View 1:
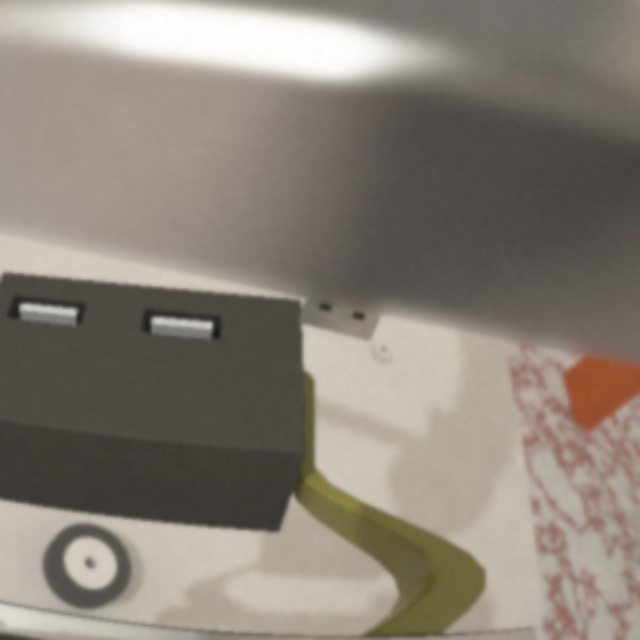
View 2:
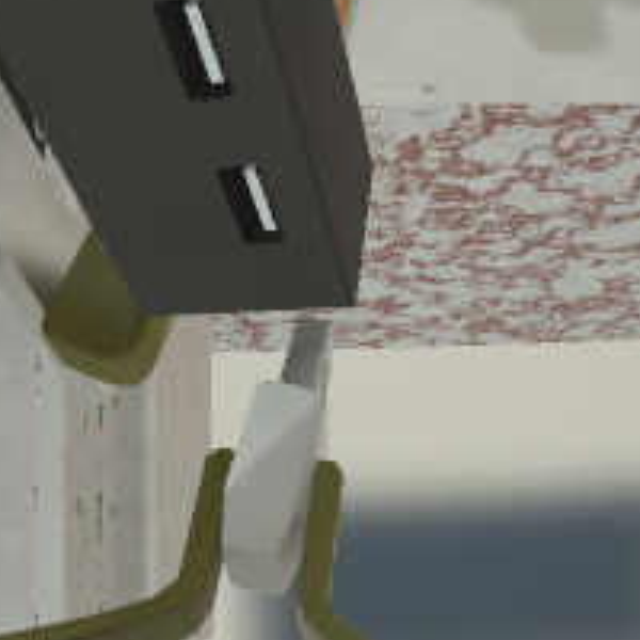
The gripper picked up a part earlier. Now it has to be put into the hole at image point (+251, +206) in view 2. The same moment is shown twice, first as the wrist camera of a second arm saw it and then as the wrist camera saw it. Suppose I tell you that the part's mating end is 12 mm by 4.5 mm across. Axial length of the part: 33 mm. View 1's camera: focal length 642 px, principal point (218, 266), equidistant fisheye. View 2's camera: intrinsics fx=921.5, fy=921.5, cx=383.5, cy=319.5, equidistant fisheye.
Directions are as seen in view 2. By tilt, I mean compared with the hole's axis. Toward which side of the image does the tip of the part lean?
Right
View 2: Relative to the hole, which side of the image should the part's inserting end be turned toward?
Left
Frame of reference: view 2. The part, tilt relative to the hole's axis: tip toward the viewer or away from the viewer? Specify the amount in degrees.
Toward, 2°
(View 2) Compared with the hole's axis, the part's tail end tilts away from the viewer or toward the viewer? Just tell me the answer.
Away
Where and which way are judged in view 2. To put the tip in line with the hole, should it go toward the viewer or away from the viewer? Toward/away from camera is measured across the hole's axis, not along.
Toward
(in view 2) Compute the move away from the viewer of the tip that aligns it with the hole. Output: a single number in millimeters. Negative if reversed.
-22.4
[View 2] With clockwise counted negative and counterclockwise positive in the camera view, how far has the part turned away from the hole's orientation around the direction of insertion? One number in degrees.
-13°
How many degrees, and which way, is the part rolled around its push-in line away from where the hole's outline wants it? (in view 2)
13° clockwise.
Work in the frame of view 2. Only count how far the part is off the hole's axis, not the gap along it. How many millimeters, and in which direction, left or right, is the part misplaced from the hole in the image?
11.0 mm, right
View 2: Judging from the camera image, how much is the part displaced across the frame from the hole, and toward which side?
11.0 mm toward the right
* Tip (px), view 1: (337, 322)
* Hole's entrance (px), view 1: (181, 323)
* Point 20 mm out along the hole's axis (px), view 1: (185, 224)
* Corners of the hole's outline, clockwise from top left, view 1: (144, 308), (222, 315), (220, 339), (139, 332)
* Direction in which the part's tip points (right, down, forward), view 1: [-0.06, 0.67, 0.74]
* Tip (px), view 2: (315, 343)
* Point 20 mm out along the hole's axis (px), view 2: (218, 345)
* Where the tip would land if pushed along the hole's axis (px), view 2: (316, 337)
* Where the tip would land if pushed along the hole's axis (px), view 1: (335, 327)
